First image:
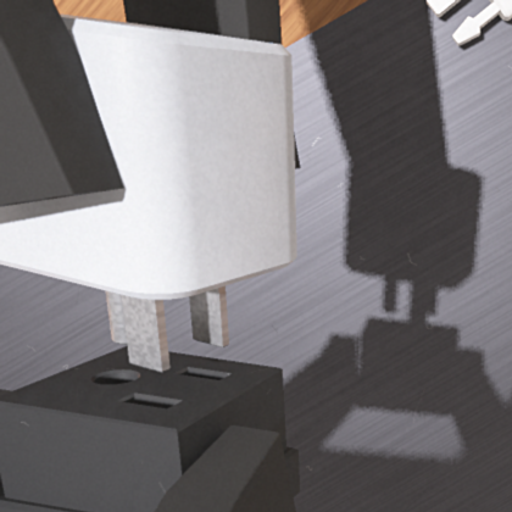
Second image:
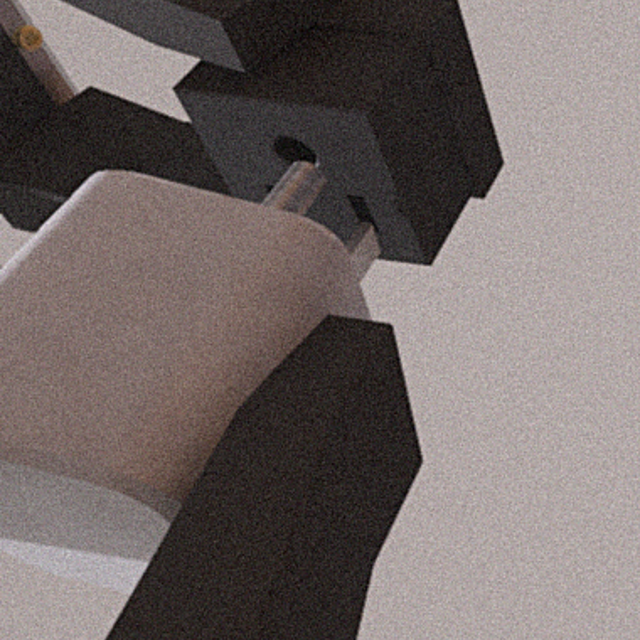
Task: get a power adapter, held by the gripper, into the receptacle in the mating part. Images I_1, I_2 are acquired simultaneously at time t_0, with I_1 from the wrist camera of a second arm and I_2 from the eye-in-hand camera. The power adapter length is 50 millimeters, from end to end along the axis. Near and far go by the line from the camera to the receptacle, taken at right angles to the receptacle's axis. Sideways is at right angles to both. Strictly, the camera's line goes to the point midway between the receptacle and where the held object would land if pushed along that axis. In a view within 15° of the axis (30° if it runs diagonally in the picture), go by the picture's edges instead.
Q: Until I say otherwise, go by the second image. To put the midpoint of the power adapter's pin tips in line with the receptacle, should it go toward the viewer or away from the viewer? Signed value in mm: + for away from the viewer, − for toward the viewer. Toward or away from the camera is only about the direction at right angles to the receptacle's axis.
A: 4.3

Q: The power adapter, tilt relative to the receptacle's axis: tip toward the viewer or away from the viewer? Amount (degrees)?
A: 3.1° toward

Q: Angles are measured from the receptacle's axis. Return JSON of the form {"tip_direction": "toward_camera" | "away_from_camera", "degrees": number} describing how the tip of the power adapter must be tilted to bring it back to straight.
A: {"tip_direction": "away_from_camera", "degrees": 3.1}

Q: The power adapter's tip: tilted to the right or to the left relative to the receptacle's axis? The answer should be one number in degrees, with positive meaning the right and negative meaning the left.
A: 0.3

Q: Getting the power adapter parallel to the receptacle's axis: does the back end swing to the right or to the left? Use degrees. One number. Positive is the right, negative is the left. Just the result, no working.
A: 0.3

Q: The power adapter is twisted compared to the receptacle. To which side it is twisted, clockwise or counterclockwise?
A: Clockwise

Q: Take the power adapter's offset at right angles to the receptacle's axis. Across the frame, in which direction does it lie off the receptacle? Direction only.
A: right

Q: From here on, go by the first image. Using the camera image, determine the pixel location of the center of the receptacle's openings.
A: (149, 382)

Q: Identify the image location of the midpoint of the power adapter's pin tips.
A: (157, 348)

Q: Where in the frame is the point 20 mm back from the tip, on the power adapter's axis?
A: (144, 230)

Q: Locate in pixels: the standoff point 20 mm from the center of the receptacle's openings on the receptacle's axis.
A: (134, 261)

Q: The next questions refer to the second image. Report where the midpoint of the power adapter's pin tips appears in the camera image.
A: (321, 200)

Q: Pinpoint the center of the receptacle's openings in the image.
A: (309, 185)

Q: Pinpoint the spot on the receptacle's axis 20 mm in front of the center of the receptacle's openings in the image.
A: (230, 290)

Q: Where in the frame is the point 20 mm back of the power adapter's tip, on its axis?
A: (238, 313)

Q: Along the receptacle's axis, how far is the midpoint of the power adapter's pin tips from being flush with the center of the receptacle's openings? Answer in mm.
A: 4.1 mm

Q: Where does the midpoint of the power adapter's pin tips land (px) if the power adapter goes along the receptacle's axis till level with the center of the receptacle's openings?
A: (336, 180)

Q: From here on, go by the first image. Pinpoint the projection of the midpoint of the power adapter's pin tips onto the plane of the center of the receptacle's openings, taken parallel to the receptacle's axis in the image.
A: (159, 371)
